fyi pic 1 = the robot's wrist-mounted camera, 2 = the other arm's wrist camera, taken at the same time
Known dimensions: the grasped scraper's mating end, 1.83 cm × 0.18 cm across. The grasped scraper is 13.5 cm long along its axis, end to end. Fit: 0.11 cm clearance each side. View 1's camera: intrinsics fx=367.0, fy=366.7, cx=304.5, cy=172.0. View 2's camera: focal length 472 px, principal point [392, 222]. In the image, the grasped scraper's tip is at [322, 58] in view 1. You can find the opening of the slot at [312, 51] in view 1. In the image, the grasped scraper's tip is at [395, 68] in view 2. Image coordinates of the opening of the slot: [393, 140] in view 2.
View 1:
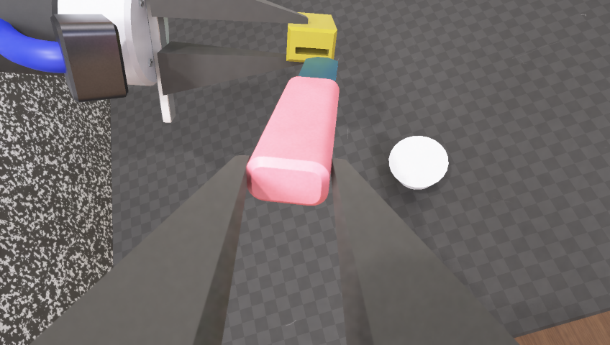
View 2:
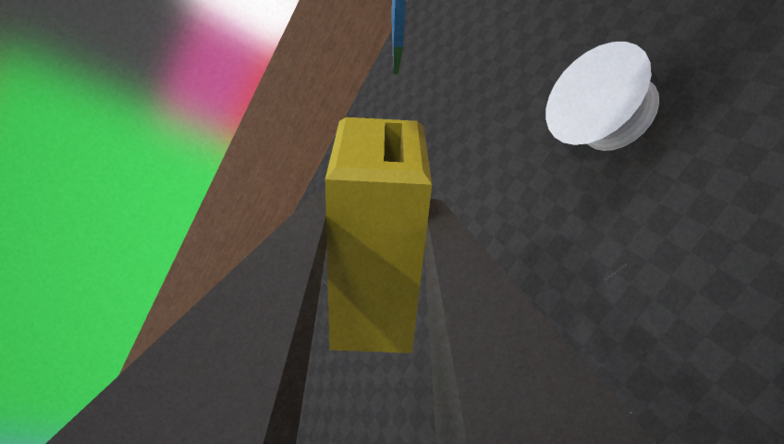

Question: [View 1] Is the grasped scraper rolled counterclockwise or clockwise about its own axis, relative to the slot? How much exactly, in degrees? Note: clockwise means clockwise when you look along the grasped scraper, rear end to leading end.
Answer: Counterclockwise, 2°
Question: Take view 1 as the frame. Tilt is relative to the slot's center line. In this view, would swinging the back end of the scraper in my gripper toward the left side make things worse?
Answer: Yes
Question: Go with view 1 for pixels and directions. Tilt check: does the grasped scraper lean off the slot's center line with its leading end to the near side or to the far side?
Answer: Far side
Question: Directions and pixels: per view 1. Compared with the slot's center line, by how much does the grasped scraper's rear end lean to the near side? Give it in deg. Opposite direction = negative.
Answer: 3
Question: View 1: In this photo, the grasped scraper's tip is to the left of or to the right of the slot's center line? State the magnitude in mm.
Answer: Right, 6 mm
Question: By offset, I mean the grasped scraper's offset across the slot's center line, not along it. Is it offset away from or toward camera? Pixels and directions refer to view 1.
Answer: Away
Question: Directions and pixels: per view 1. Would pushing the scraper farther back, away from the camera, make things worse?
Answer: Yes
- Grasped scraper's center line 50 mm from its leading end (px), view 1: [315, 85]
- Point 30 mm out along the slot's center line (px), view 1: [313, 66]
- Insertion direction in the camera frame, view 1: [-0.02, -0.55, 0.84]
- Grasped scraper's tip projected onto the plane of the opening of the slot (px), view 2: [391, 130]
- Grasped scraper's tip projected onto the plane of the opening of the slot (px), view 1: [321, 51]
